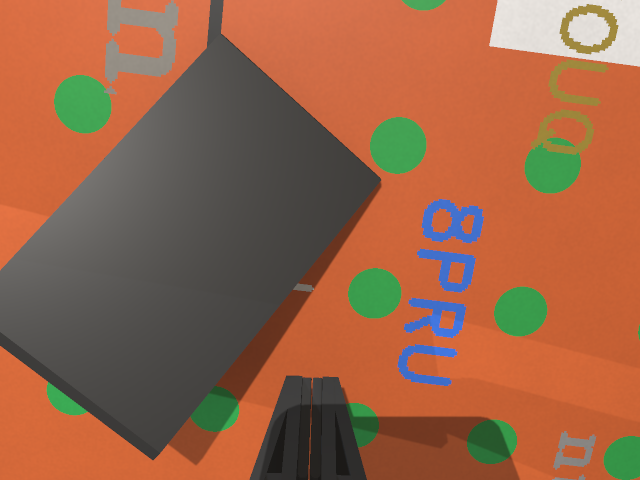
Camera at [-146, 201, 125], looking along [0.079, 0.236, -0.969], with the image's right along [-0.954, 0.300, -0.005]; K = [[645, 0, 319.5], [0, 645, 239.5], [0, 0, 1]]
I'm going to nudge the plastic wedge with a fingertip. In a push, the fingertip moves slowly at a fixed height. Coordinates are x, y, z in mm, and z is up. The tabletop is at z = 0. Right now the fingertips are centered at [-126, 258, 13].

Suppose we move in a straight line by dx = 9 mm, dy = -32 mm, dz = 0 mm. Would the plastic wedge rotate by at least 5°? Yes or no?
Yes

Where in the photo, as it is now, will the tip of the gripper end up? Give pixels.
[210, 255]

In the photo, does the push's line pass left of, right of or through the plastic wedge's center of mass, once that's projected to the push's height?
Right of it
